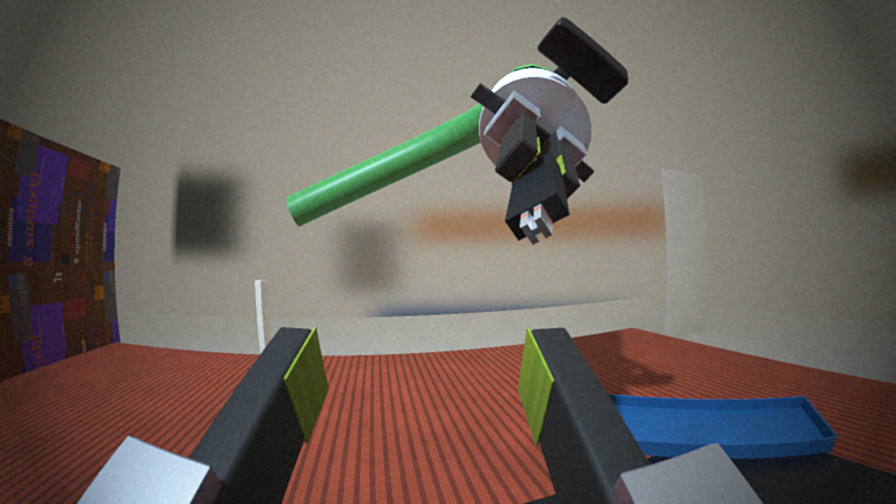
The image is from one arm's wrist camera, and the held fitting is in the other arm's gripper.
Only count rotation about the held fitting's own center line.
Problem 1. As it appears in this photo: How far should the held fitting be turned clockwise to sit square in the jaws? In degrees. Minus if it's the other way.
-18.9
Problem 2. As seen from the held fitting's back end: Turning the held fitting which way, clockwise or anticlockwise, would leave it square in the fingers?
Clockwise
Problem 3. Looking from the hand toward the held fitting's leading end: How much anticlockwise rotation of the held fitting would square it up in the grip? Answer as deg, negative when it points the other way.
-18.9
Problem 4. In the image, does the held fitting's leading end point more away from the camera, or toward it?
Toward
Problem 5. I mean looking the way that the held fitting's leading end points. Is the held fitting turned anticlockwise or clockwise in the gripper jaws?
Anticlockwise
